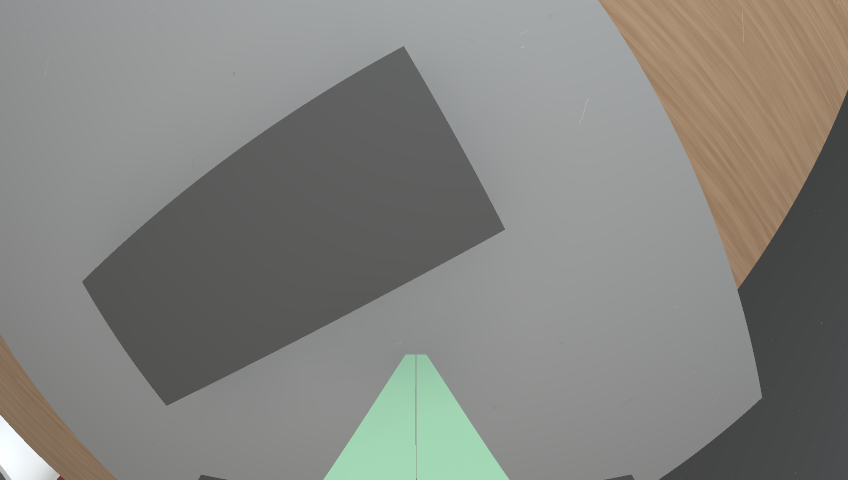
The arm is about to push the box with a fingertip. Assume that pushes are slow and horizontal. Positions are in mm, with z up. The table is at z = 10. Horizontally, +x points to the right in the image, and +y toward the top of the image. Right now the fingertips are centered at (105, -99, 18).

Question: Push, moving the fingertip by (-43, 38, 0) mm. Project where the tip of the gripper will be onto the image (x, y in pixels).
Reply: (285, 269)

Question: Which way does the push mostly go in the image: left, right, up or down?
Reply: left

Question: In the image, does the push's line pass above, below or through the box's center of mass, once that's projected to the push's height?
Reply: Through it

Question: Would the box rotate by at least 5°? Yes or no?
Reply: No

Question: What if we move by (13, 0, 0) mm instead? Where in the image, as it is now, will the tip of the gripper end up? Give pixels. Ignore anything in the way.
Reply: (453, 371)

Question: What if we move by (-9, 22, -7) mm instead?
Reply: (388, 308)
